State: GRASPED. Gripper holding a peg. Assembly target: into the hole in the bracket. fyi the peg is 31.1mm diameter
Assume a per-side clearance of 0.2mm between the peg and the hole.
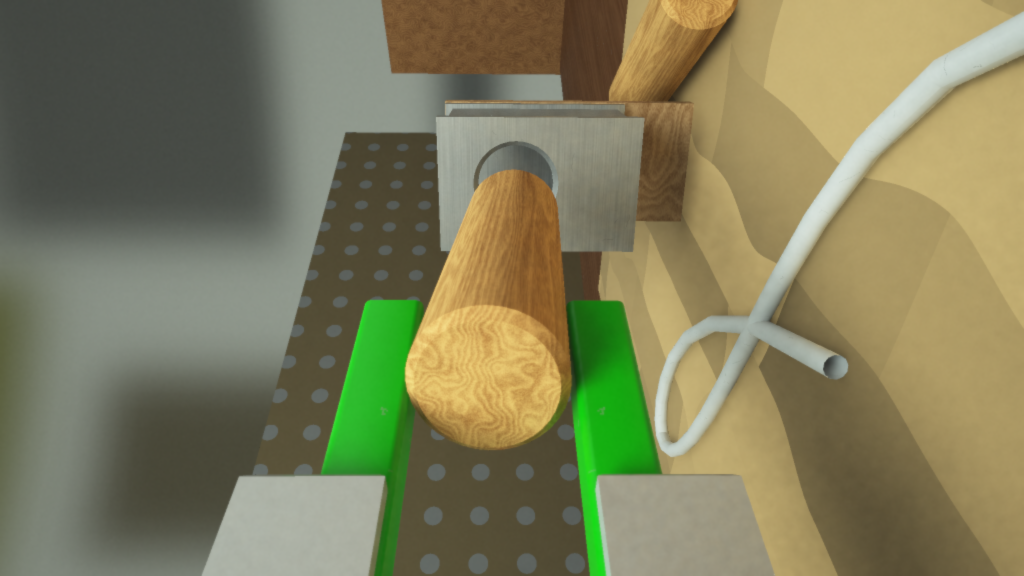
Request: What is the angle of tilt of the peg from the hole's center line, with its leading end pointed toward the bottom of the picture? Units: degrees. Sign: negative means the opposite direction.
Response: 0.1
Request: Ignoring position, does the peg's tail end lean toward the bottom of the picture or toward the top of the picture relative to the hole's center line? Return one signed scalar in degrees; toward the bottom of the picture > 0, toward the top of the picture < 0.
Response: -0.1
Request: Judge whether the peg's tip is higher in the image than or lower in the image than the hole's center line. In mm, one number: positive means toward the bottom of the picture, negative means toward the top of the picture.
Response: -0.4
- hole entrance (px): (515, 184)
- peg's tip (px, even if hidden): (513, 212)
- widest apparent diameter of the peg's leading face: 77 px
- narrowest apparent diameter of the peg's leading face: 74 px
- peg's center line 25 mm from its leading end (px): (510, 233)
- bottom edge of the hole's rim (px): (515, 220)
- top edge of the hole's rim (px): (516, 146)
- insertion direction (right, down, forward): [-0.01, -0.38, 0.92]
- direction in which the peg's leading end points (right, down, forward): [0.04, -0.38, 0.92]
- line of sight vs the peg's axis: 15.9 deg
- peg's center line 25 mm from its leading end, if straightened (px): (515, 233)
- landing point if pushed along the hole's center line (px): (512, 183)
